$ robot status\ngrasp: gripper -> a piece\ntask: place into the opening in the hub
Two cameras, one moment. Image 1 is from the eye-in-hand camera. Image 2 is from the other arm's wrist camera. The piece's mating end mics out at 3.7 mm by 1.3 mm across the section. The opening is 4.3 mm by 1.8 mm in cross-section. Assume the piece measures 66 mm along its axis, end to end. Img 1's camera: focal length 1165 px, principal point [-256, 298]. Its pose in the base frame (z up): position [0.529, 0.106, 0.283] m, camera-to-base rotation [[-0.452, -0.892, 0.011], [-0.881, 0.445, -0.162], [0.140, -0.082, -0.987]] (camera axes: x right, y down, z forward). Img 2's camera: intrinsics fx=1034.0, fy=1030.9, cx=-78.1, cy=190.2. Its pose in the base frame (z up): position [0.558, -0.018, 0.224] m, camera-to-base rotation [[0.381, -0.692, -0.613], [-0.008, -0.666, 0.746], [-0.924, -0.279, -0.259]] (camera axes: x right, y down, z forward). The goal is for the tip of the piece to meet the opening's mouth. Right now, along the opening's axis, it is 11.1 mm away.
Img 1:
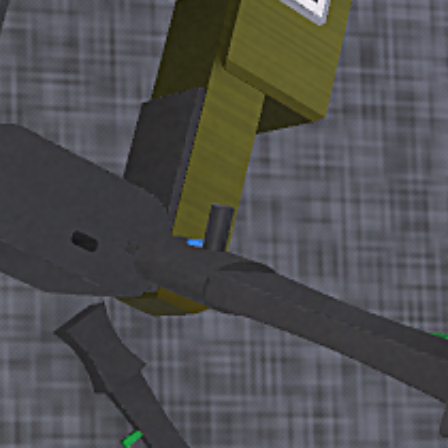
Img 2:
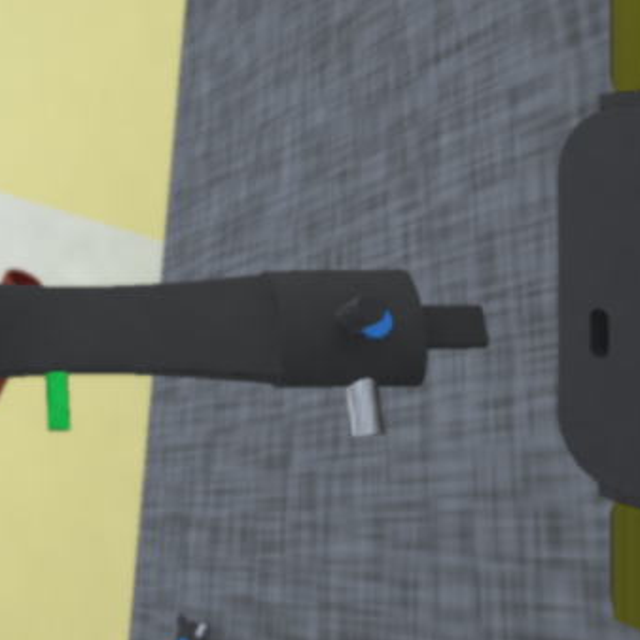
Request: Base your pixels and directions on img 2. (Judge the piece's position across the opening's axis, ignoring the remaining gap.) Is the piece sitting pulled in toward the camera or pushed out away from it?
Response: Pushed out away from the camera, 1.0 mm.
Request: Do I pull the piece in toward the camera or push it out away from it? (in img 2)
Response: Pull it in toward the camera, 1.0 mm.
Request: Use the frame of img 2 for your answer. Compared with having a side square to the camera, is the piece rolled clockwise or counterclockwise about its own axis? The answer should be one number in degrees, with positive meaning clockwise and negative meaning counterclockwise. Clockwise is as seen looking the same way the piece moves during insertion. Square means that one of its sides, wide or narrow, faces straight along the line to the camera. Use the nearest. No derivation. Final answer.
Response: -11
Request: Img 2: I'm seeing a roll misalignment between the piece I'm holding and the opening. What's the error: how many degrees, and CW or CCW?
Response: 19° CCW
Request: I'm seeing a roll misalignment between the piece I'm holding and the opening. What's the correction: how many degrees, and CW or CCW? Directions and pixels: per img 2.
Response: 19° CW
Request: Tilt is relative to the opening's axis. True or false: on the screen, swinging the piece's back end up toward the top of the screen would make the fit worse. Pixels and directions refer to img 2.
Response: True
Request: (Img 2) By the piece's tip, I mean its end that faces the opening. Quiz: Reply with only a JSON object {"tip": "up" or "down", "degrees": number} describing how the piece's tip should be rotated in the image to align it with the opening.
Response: {"tip": "up", "degrees": 2}
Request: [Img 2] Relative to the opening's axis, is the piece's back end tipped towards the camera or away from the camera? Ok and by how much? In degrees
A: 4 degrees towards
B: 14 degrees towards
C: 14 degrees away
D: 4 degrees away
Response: C
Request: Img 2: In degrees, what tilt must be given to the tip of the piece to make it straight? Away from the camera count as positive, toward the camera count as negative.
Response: +14°
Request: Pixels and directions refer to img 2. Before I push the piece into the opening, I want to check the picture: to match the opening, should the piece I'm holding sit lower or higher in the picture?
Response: lower
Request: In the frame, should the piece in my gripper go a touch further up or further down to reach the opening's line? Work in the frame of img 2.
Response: down
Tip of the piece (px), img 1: [137, 247]
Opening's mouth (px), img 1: [84, 241]
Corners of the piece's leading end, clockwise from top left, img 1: [125, 241], [151, 243], [149, 253], [123, 252]
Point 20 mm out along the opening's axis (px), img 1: [201, 241]
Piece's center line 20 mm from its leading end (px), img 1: [255, 293]
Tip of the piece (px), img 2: [482, 326]
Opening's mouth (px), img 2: [599, 333]
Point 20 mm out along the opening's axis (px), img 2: [401, 341]
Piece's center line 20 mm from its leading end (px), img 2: [247, 328]
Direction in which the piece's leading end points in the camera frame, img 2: [1.00, -0.01, -0.01]
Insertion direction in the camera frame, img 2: [0.97, 0.00, 0.24]
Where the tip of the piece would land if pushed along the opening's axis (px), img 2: [588, 322]
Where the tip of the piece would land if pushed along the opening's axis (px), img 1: [77, 247]
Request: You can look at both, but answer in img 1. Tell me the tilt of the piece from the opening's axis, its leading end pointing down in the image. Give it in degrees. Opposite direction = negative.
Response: -14
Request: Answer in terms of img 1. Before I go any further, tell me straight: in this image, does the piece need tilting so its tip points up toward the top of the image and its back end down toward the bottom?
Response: No
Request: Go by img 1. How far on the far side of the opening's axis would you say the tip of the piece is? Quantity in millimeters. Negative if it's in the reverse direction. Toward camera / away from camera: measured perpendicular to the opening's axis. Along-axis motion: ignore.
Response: -1.2
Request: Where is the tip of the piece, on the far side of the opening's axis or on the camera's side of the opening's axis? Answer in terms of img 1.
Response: Camera's side
